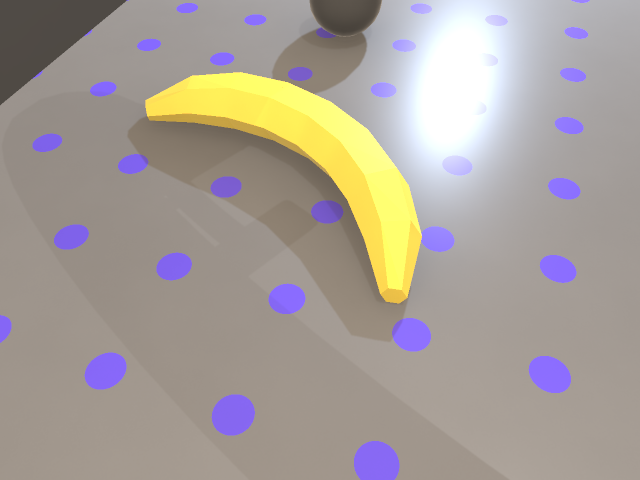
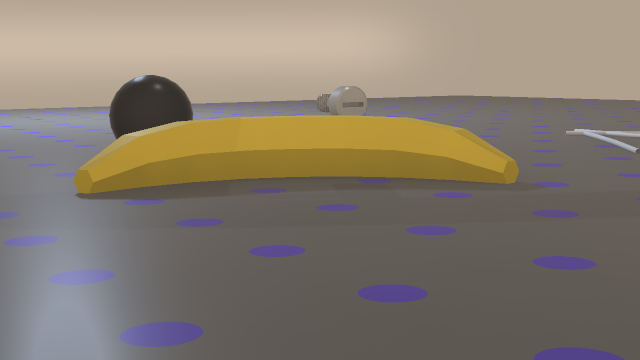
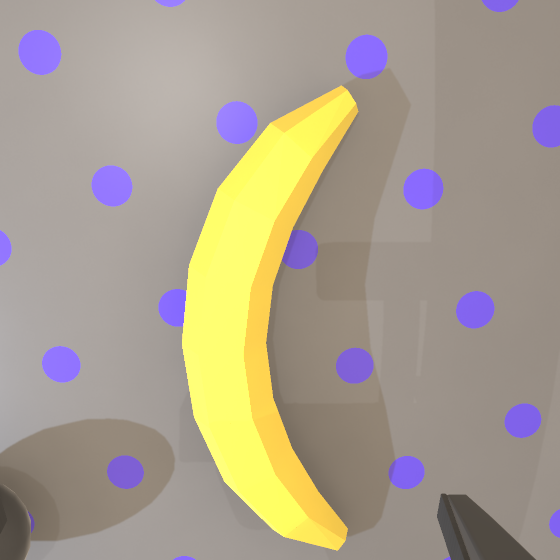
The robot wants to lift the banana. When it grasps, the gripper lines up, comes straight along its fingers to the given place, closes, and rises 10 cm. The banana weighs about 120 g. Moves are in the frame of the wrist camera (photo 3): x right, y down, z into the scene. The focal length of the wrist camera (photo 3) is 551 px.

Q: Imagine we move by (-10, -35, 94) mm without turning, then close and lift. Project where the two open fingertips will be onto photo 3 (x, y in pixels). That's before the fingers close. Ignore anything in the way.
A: (105, 307) and (340, 307)

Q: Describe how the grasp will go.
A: The fingers miss it, and close on air.
